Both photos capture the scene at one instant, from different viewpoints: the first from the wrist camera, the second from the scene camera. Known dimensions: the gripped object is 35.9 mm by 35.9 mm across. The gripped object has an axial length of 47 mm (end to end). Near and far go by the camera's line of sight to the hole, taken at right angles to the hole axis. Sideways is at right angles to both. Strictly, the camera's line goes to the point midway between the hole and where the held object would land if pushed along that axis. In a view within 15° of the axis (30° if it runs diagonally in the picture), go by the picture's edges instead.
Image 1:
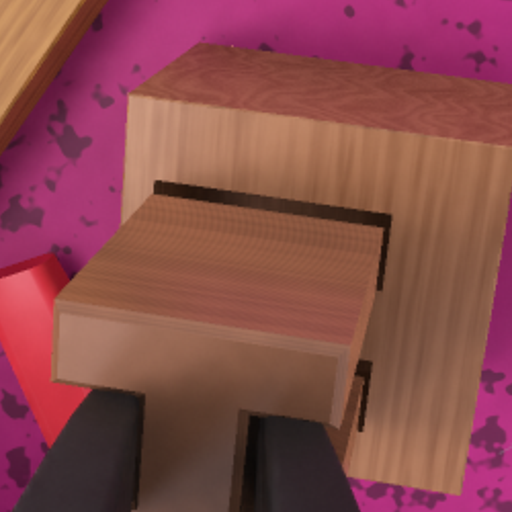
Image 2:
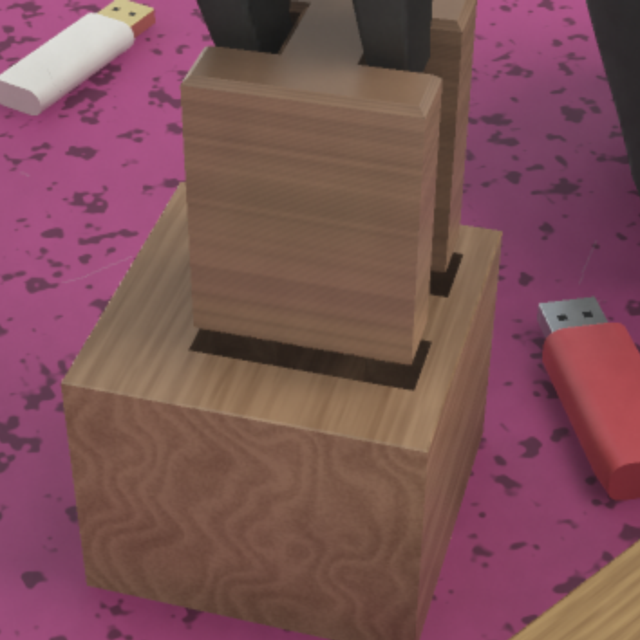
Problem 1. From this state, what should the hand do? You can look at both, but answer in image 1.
It's lined up and straight, so slide it straight in.
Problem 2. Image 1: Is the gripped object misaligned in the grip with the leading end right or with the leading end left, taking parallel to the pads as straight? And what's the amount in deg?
11° right
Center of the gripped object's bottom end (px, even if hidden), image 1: (257, 316)
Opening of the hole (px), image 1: (260, 308)
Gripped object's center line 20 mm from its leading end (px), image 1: (231, 369)
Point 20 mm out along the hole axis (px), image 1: (236, 359)
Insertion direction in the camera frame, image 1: [0.14, -0.30, 0.94]
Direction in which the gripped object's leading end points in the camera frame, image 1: [0.14, -0.31, 0.94]
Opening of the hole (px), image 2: (330, 300)
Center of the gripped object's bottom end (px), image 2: (330, 285)
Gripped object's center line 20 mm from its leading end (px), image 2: (331, 184)
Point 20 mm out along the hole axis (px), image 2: (331, 202)
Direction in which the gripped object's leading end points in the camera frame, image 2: [0.04, 0.74, 0.67]
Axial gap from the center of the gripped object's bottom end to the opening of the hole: 3.3 mm
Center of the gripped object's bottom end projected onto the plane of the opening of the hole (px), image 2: (330, 300)
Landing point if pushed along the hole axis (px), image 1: (260, 308)
